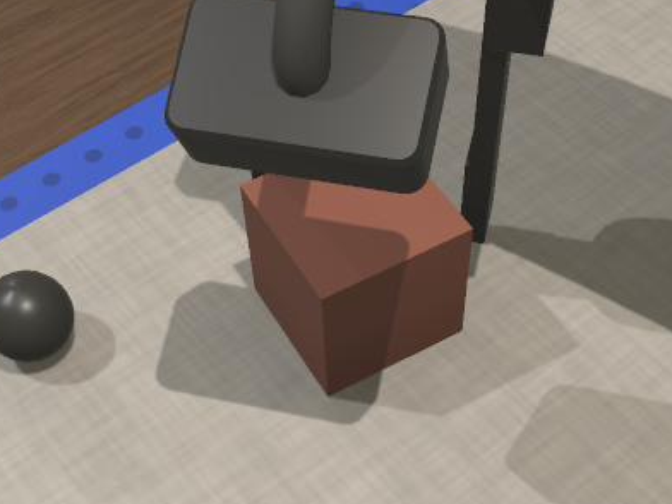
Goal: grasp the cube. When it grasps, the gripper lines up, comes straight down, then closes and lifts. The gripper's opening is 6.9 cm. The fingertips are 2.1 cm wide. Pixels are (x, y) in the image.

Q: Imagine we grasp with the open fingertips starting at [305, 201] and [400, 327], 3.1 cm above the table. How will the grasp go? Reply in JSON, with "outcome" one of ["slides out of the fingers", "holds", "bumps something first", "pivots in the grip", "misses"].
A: {"outcome": "holds"}
